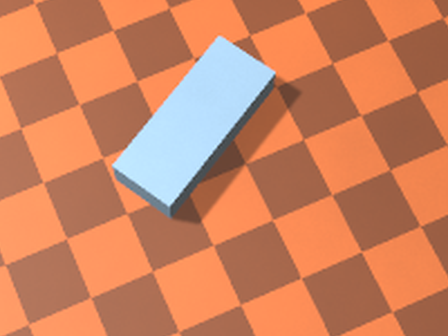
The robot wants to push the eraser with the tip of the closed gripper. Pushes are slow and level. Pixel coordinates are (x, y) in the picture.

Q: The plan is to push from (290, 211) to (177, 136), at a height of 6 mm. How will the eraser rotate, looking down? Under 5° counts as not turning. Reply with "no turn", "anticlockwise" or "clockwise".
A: clockwise
